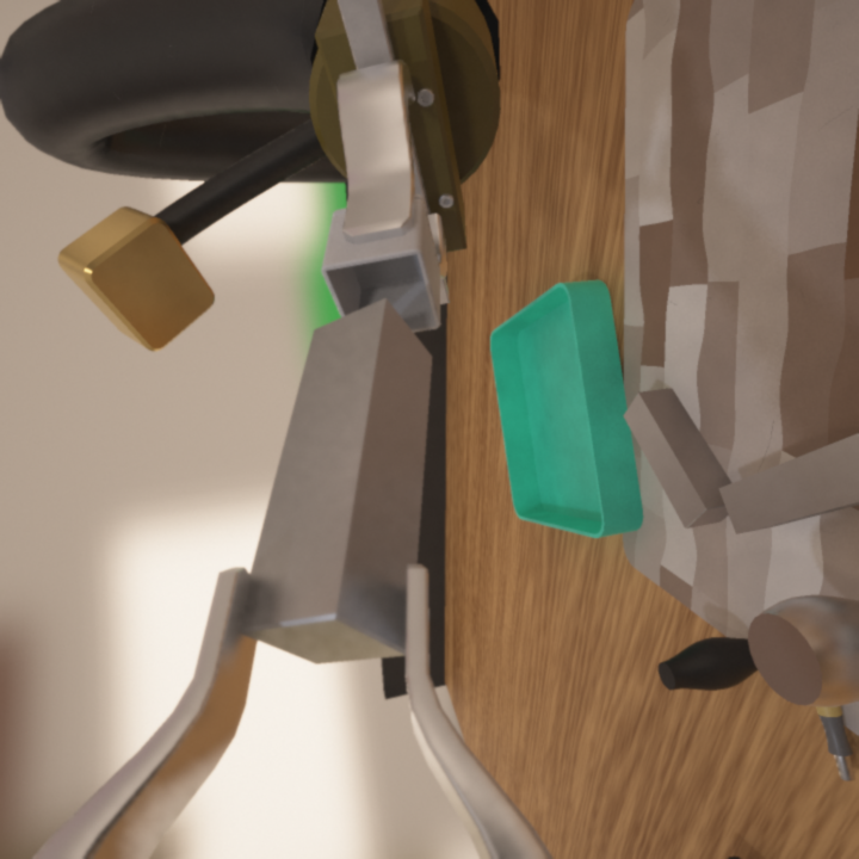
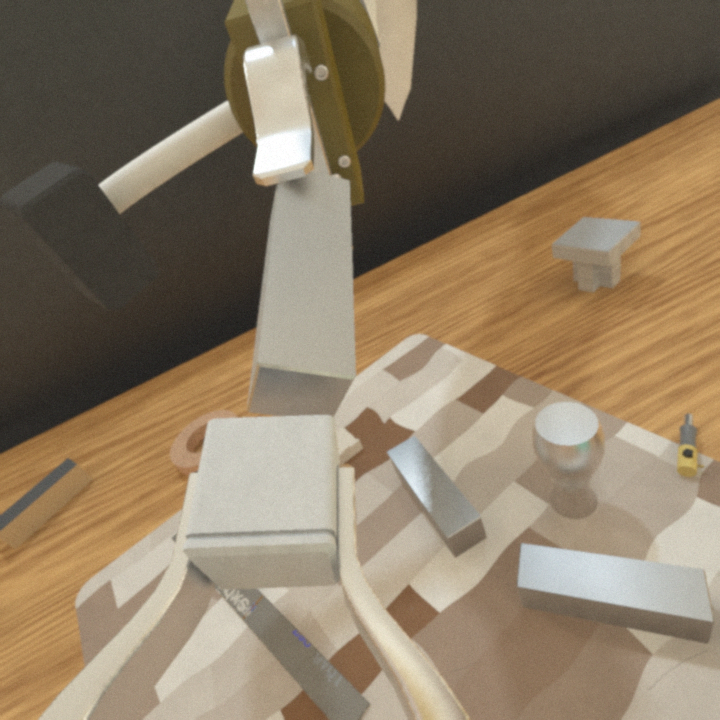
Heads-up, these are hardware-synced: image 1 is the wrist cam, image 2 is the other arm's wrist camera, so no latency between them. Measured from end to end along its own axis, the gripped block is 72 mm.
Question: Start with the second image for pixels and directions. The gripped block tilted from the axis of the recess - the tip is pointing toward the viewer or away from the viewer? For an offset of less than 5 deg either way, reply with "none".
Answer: none
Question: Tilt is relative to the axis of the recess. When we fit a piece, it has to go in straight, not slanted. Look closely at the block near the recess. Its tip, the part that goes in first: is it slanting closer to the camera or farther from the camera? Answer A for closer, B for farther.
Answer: B
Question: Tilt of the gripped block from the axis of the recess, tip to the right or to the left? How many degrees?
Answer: 0 deg
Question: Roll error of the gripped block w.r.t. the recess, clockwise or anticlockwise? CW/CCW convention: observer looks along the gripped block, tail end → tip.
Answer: anticlockwise
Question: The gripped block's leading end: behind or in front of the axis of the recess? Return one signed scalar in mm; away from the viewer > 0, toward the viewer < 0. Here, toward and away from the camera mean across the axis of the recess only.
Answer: -3.3
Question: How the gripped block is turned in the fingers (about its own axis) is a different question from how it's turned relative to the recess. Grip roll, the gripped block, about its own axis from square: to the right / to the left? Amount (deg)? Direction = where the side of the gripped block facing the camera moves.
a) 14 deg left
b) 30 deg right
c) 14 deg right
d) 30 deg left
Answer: b
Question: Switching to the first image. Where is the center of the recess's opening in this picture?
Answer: (383,299)
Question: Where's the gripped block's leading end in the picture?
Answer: (374,341)
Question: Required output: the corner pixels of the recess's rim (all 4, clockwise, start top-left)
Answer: (325,270), (417,254), (436,326), (354,339)
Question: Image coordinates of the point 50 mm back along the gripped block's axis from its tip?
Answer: (344,524)
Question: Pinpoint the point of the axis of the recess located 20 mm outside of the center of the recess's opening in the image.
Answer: (378,356)
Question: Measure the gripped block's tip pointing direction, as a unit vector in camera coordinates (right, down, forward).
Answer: [0.06, -0.80, 0.60]
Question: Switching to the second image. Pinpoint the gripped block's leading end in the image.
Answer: (298,396)
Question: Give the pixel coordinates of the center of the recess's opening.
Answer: (280,446)
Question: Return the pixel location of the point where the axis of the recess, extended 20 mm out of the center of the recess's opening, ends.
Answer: (286,372)
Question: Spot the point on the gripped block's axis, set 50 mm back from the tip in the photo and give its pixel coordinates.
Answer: (306,247)
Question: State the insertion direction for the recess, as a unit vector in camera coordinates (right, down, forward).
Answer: [0.03, 0.78, -0.62]
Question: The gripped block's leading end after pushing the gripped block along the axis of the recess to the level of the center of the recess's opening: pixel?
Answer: (295,439)
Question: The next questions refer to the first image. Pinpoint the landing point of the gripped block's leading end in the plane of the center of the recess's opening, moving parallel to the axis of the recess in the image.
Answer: (377,312)
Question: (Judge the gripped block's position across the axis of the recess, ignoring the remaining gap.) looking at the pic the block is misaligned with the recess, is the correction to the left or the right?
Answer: to the right
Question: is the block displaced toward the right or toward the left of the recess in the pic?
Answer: toward the left
